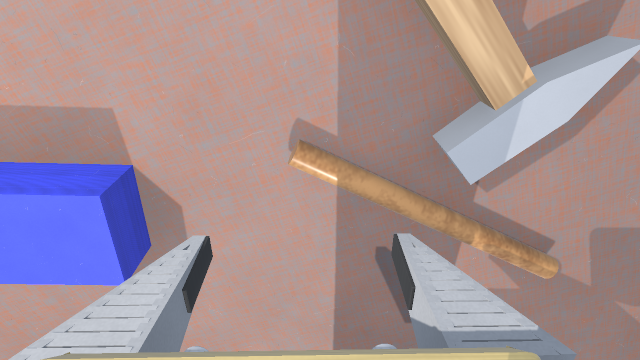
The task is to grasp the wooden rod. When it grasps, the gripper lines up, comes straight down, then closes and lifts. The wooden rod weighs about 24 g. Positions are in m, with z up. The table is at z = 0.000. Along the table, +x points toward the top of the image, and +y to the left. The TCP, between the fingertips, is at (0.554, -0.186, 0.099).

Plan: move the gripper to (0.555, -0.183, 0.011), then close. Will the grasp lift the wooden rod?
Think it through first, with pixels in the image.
Open fingertips: (244, 147) and (355, 146)
Their height above the table: 0.011 m
Way in: clear.
The fingers overlap it by 0.005 m from their tips.
They meet a corner or a slope.
That's too steep for friction to hold.
Answer: No

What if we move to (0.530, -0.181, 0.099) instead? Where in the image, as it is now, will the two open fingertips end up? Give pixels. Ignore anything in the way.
(206, 297) and (372, 295)

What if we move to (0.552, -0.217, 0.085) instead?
(302, 225) and (464, 223)

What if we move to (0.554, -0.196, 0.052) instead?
(257, 181) and (391, 180)

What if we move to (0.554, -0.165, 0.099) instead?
(150, 246) and (332, 244)

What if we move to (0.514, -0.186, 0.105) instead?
(222, 338) and (385, 335)

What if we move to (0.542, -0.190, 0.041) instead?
(252, 192) and (375, 191)
